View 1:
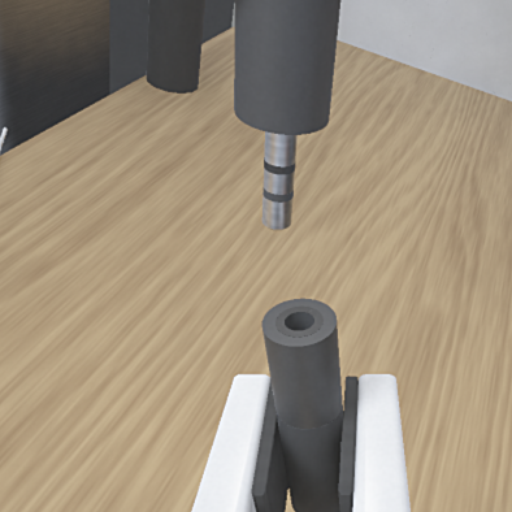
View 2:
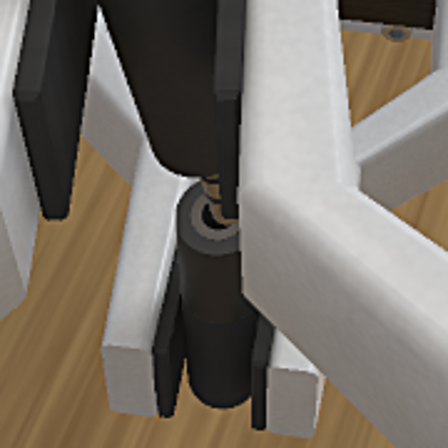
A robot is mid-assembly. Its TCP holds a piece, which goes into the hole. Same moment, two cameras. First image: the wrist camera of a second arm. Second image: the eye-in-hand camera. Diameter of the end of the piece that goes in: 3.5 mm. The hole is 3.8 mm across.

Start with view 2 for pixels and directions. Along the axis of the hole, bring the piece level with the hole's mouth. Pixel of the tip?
(231, 265)

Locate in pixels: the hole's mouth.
(219, 214)

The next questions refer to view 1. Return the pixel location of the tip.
(276, 225)

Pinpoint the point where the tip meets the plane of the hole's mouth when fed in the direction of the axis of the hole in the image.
(285, 294)

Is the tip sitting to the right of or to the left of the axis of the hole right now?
Left

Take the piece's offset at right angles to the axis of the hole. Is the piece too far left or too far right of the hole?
left

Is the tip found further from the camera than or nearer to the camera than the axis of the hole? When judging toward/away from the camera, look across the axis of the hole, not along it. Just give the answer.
Further

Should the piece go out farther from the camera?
No

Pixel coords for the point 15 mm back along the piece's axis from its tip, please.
(282, 104)

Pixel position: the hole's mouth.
(299, 321)

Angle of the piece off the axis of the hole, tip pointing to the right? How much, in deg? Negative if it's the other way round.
-9

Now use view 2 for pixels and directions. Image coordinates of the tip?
(230, 211)

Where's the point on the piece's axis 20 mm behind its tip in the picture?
(192, 90)

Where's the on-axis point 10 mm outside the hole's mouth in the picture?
(217, 162)

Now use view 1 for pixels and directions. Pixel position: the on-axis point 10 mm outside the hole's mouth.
(291, 255)
